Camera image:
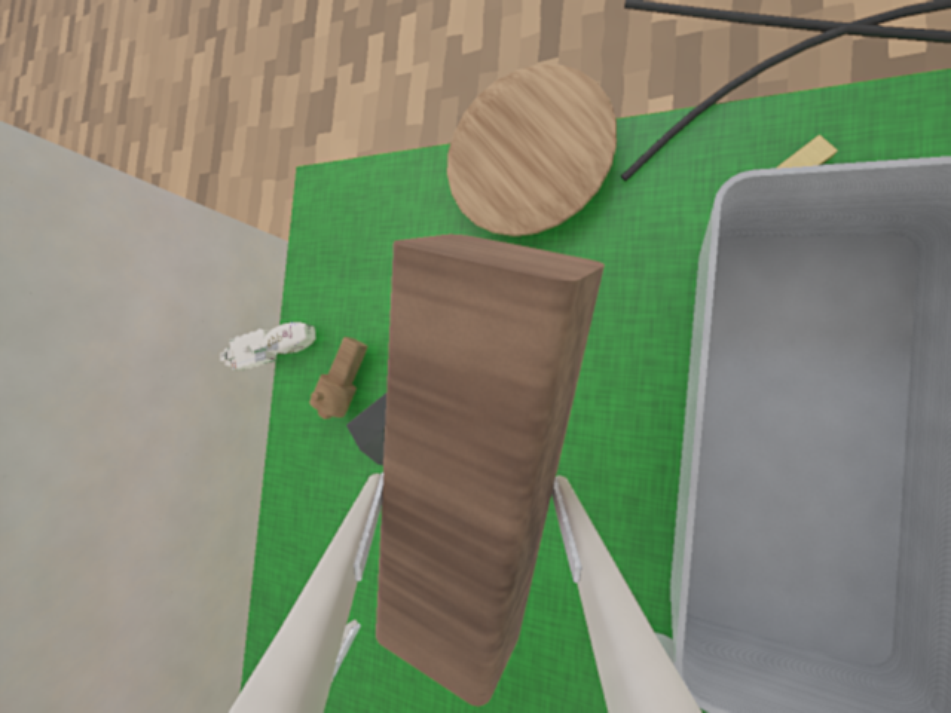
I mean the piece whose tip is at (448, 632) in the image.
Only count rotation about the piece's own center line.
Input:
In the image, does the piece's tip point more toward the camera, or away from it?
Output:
Away
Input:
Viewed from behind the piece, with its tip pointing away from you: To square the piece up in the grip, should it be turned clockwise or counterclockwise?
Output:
Counterclockwise
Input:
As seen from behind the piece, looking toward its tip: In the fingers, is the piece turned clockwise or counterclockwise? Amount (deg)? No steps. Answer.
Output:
Clockwise, 28°
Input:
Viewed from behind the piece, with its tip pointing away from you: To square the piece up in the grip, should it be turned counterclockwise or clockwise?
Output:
Counterclockwise
